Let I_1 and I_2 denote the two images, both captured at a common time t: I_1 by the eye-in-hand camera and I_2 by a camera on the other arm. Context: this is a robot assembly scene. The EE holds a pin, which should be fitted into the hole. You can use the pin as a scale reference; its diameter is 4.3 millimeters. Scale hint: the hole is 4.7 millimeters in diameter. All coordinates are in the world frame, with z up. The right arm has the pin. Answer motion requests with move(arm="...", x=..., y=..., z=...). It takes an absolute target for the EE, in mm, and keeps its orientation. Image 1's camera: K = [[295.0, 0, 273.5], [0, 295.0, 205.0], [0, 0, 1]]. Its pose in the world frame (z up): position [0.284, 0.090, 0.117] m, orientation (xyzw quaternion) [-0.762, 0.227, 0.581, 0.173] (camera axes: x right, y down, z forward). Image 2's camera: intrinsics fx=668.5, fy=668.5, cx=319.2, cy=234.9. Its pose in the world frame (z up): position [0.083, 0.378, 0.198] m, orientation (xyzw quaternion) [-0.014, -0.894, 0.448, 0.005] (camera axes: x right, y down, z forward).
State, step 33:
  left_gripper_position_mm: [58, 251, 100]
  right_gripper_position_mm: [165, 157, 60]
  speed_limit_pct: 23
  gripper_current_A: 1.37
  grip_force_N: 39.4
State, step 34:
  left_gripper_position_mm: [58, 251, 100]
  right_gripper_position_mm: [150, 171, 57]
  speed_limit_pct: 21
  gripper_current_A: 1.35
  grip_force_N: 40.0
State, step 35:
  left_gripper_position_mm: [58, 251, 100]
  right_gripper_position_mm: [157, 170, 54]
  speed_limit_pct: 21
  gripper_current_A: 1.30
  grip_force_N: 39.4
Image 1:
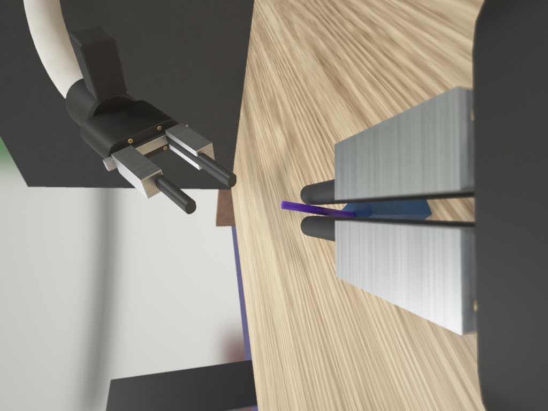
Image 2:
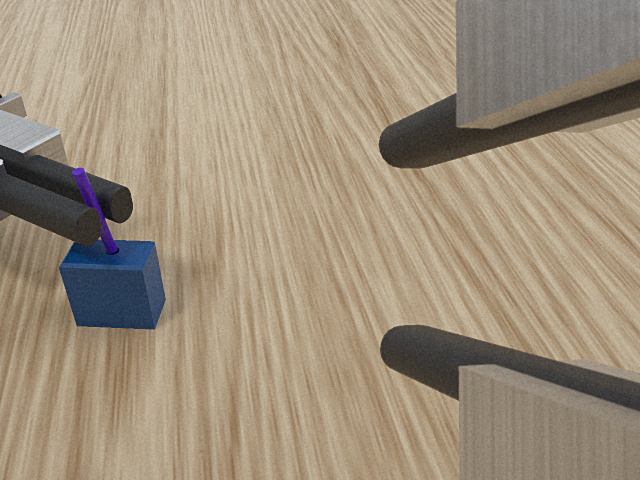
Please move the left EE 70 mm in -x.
move(arm="left", x=-12, y=251, z=100)
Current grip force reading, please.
39.4 N
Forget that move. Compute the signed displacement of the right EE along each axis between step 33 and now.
[-8, 13, -6]
